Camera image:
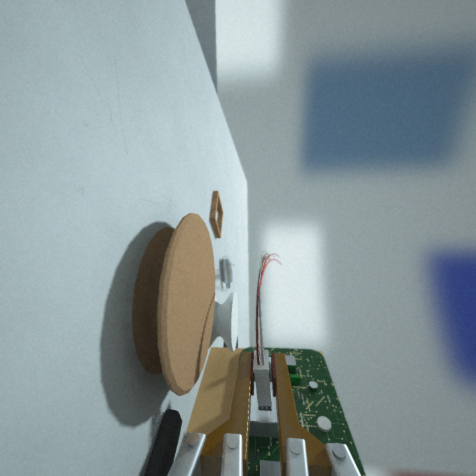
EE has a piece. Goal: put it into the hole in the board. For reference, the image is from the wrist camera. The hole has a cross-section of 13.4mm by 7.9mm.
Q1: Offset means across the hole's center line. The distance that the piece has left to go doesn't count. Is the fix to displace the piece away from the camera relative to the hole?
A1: Yes
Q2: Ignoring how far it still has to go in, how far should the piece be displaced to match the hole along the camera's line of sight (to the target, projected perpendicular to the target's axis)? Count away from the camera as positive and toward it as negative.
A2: +8.1 mm
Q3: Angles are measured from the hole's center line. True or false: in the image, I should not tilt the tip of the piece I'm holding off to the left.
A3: False
